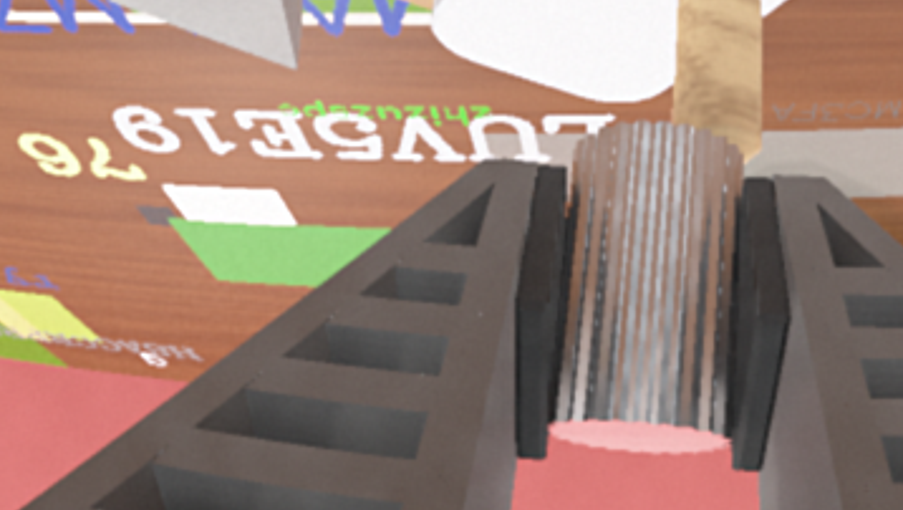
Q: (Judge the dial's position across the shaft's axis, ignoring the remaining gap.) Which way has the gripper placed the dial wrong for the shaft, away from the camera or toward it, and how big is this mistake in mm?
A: Toward the camera, 3.7 mm.
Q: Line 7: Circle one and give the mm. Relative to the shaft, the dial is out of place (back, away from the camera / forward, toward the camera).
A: Forward, toward the camera, 3.7 mm
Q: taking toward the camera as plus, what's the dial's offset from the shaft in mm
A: +3.7 mm
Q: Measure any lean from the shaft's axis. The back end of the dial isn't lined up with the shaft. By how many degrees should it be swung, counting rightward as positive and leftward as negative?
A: +2°
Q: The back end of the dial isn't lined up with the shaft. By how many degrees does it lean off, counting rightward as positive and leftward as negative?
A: -2°
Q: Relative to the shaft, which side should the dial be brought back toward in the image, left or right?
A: Right
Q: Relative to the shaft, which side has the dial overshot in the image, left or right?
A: Left
